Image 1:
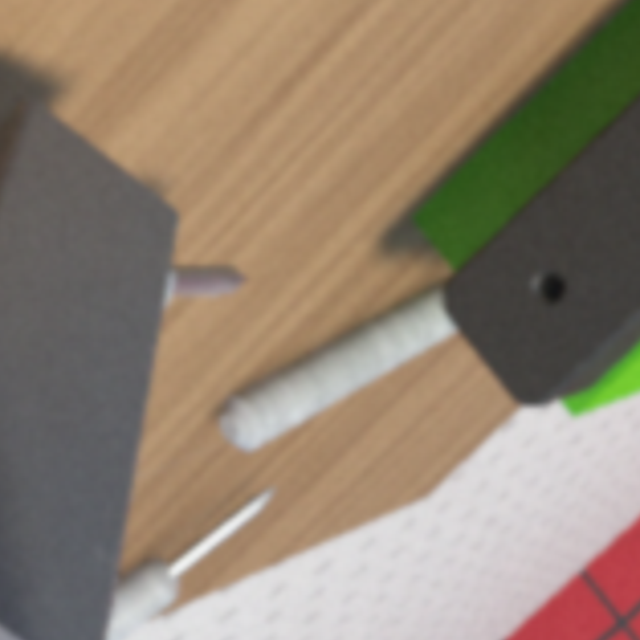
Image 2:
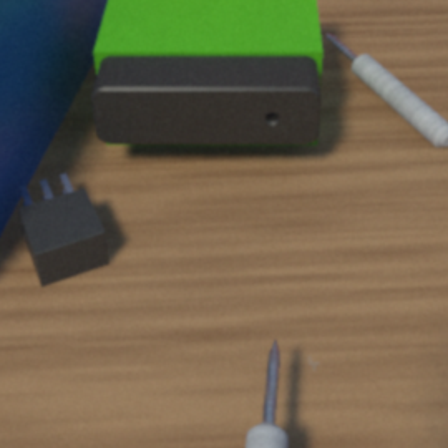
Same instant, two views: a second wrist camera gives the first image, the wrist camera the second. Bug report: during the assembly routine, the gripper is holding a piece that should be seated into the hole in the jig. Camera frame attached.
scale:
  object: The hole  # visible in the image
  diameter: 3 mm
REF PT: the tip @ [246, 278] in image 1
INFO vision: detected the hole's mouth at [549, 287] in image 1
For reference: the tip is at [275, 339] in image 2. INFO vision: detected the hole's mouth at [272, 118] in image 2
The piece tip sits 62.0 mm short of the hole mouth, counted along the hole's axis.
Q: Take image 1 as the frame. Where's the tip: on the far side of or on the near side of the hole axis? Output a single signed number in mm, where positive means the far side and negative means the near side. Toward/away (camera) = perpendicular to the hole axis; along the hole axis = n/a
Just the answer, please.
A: +3.3

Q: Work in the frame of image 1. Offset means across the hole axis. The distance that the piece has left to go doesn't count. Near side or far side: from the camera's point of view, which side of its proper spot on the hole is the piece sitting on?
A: Far side

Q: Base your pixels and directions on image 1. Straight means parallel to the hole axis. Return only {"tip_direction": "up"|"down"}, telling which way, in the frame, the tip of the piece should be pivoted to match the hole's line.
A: {"tip_direction": "up"}

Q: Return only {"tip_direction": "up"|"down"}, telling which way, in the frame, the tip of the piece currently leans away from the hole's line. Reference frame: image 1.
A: {"tip_direction": "down"}

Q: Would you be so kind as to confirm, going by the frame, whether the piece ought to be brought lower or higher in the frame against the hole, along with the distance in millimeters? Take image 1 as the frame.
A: Lower, 5.9 mm

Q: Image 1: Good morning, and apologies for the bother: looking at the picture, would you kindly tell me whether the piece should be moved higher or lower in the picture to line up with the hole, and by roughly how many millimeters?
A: Lower, by 5.9 mm
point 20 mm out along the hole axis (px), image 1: [480, 301]
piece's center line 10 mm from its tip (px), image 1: [193, 279]
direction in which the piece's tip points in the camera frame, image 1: [0.38, 0.15, 0.91]
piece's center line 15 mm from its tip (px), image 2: [269, 407]
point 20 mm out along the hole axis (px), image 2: [273, 171]
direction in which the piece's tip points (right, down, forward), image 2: [0.09, -0.58, 0.81]
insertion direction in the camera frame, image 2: [0.00, -0.58, 0.81]
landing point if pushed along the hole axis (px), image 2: [271, 139]
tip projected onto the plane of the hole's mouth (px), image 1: [512, 239]

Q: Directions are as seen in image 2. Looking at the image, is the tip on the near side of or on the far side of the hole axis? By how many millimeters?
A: 6.7 mm to the far side

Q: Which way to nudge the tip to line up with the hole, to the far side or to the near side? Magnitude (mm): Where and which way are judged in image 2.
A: 6.7 mm to the near side
